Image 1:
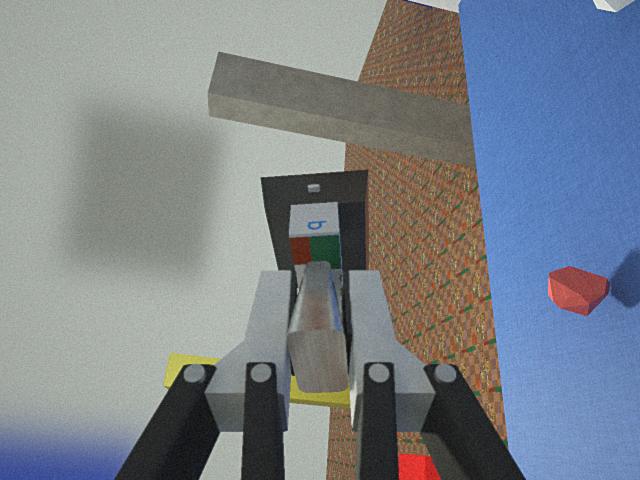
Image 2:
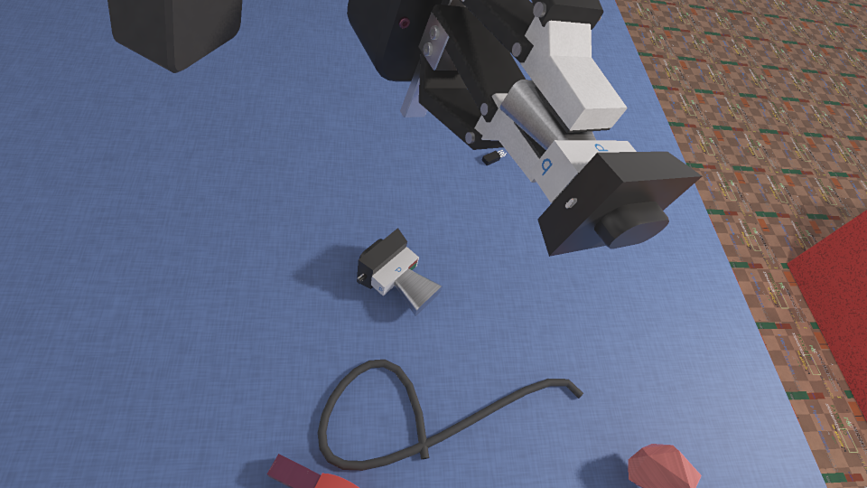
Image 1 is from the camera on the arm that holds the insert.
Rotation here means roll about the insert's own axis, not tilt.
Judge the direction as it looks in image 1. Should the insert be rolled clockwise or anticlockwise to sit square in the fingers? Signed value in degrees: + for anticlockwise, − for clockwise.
-5
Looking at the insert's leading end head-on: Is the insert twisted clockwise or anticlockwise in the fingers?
clockwise
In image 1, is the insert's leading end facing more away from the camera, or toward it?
away
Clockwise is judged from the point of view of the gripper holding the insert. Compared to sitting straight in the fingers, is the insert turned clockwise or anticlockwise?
anticlockwise
